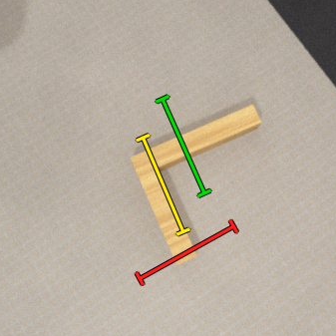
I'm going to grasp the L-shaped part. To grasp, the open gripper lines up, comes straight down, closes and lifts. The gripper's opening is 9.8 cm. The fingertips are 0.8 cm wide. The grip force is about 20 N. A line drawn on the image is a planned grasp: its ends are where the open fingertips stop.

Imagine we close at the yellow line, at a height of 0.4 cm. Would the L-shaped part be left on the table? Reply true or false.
true
